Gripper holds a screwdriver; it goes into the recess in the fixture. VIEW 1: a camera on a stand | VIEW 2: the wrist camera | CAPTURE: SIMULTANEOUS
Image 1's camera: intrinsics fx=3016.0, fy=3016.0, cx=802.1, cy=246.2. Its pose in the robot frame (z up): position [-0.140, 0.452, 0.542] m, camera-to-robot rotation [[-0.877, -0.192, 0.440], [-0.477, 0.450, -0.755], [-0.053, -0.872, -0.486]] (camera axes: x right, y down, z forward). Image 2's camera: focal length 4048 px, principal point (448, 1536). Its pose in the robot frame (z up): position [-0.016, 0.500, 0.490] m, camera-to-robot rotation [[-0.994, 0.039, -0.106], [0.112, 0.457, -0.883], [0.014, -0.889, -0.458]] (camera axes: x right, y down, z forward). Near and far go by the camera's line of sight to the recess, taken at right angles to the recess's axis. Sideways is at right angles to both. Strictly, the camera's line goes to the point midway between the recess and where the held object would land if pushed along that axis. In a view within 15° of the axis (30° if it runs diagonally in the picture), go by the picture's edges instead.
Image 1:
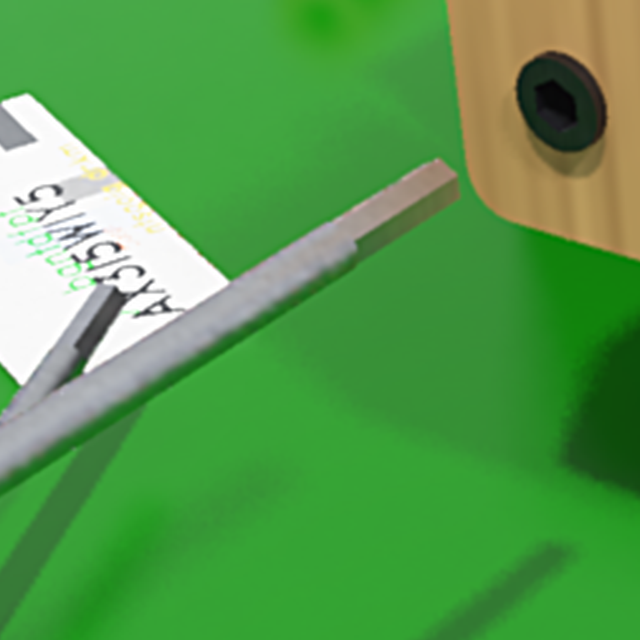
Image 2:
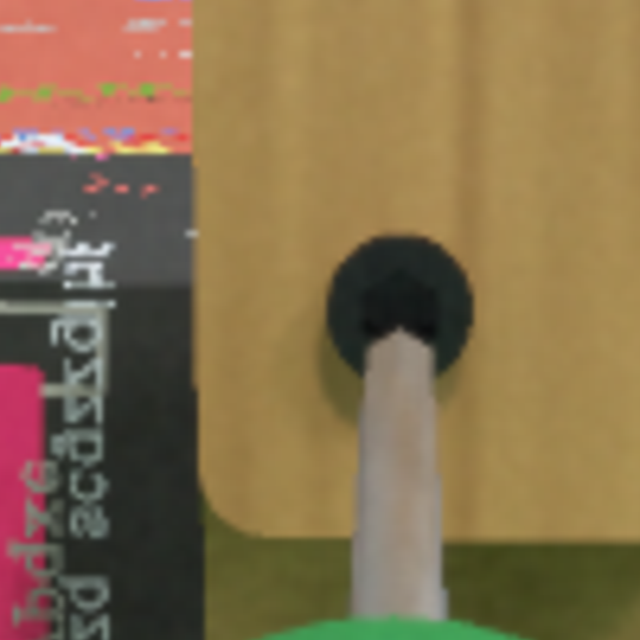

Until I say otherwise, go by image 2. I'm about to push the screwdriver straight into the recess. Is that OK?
Yes. It's lined up and straight, so push it straight in.
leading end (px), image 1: (443, 180)
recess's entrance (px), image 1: (556, 105)
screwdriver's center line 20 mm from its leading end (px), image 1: (223, 319)
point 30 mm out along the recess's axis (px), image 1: (240, 305)
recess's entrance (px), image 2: (399, 313)
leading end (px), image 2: (399, 367)
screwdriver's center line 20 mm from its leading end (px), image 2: (398, 466)
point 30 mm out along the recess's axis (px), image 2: (397, 453)
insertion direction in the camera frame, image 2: [-0.01, -0.46, 0.89]
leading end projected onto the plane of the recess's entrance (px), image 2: (400, 317)
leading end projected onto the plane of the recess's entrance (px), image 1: (556, 108)
